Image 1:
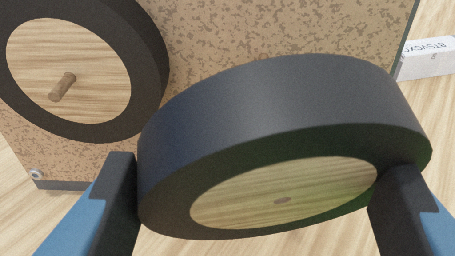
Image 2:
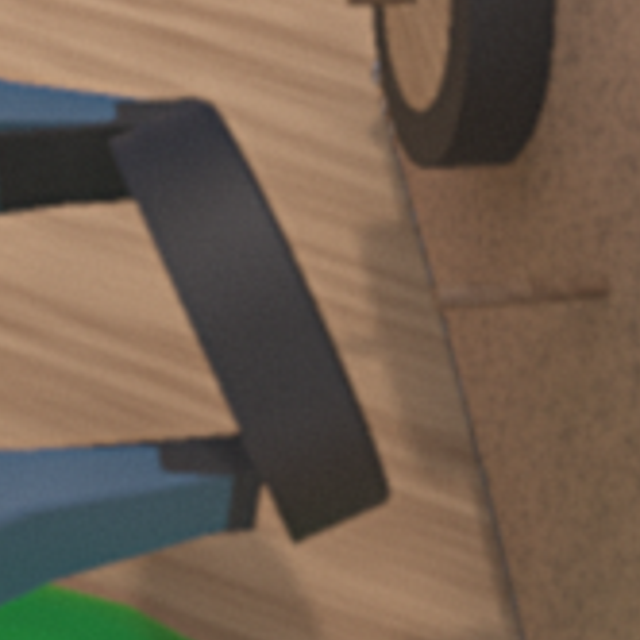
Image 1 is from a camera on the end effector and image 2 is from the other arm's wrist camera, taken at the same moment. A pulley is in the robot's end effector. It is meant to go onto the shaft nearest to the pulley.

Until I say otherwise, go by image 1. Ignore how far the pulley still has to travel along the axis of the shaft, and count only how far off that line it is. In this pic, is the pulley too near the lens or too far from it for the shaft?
Too near
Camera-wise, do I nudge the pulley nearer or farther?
farther
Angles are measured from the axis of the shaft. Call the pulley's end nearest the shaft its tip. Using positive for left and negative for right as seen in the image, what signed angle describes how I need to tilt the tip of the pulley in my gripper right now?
-10.9°
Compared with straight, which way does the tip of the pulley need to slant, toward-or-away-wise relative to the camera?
Away from the camera
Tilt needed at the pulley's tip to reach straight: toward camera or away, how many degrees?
Away, 18.6°
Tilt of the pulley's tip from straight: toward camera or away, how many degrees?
Toward, 18.6°
